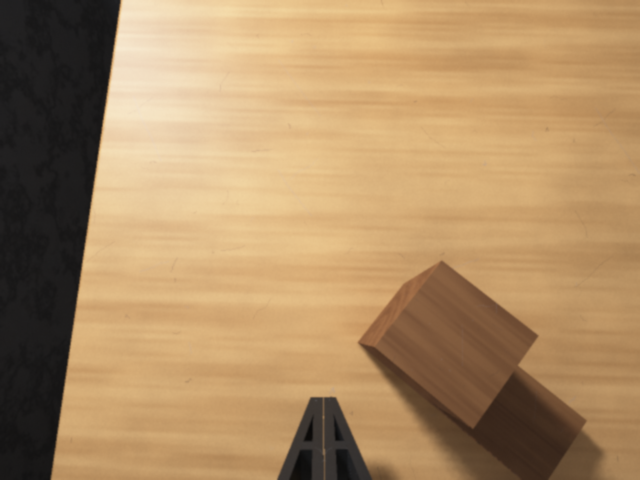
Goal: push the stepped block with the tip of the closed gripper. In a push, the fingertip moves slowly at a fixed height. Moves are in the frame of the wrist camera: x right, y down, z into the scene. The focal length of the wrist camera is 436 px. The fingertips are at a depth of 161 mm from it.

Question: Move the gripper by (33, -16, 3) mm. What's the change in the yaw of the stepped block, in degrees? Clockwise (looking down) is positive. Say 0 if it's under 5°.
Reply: 9

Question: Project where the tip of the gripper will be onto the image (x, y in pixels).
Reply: (411, 362)

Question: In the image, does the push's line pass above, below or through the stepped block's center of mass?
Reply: Above it
